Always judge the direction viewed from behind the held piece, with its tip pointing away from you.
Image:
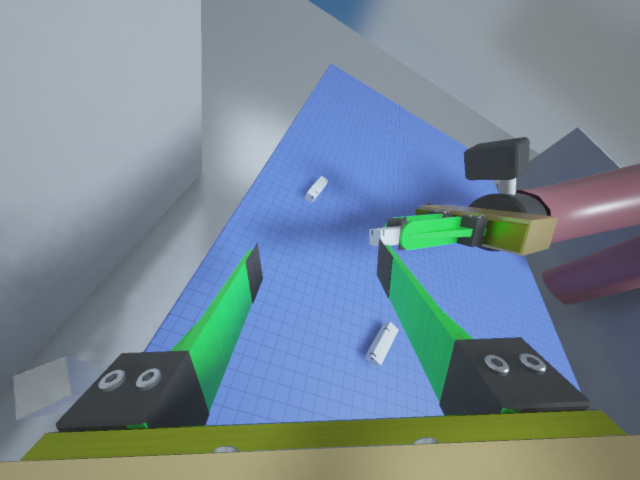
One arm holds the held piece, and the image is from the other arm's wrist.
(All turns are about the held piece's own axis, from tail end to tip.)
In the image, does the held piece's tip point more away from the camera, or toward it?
Toward

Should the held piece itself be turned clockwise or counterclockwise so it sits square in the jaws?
Counterclockwise
